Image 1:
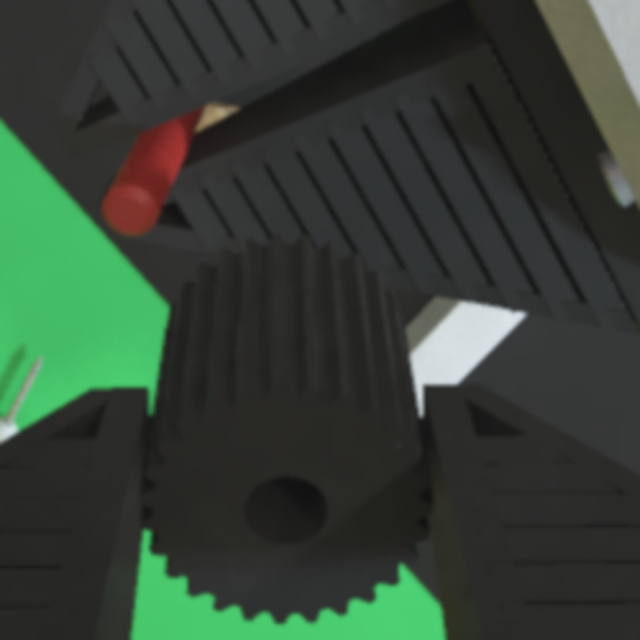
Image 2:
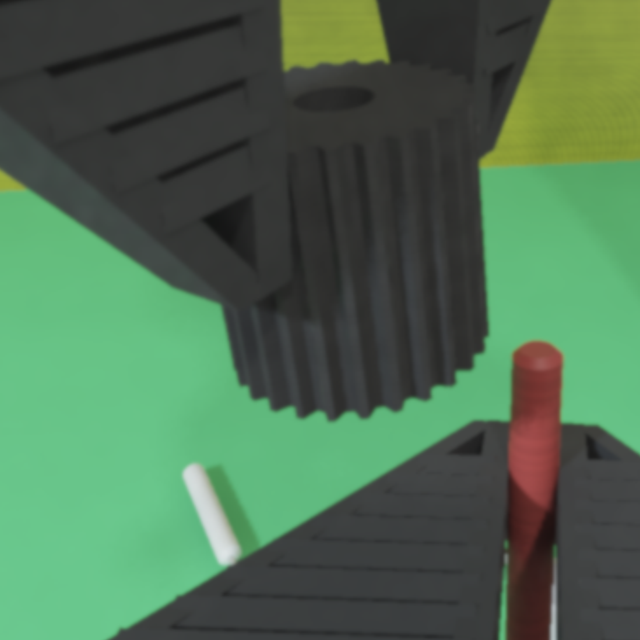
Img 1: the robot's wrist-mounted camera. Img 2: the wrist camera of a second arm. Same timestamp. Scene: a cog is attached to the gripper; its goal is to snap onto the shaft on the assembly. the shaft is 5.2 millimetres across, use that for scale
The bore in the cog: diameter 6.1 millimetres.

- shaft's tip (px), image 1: (127, 214)
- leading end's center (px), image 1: (285, 340)
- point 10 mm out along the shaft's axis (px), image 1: (100, 271)
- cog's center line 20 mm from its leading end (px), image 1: (286, 495)
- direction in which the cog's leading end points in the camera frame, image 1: [0.00, -0.35, 0.94]
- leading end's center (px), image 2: (364, 338)
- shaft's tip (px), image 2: (537, 348)
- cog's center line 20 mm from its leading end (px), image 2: (337, 119)
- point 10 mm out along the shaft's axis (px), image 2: (541, 254)
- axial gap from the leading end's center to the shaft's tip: 5 mm
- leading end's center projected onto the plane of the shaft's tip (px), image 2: (366, 394)
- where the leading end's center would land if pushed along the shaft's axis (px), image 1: (292, 306)

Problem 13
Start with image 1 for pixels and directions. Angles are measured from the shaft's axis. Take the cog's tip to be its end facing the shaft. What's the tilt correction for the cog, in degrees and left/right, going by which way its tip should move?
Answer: 7° right

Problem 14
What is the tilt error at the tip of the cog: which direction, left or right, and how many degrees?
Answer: Left, 7°

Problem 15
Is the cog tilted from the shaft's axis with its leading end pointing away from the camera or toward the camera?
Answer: away

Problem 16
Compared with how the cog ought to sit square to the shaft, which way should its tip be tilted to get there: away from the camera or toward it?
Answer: Toward it

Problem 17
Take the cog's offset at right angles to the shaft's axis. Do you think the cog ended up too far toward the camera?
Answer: No

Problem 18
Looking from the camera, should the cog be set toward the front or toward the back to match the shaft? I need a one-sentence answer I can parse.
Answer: It should be set toward the front.

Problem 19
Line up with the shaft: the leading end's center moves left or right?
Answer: left

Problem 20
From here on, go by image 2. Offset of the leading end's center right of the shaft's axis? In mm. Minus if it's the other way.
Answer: -16

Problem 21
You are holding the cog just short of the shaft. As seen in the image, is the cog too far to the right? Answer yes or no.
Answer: No
